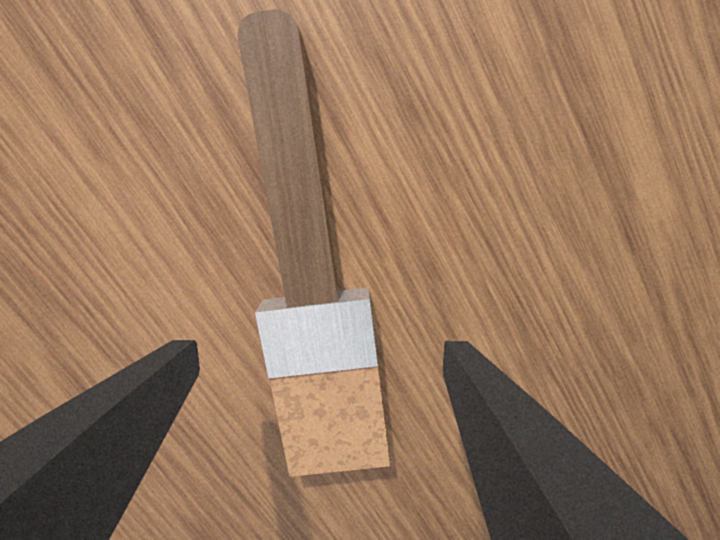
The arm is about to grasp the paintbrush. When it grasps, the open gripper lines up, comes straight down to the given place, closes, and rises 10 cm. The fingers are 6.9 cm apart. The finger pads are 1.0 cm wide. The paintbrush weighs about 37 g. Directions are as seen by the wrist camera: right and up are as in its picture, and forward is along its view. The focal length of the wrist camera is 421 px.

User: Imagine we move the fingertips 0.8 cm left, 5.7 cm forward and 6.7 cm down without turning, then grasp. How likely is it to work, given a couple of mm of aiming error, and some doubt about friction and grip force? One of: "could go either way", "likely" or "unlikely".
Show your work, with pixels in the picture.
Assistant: Open fingertips: (232, 487) and (397, 487)
Their height above the table: 0.7 cm
Way in: clear.
Between the pads: nothing. They close 0.6 cm to the side of it.
Answer: unlikely

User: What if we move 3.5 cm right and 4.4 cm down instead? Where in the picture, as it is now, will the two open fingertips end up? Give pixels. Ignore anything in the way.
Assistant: (322, 512) and (566, 512)
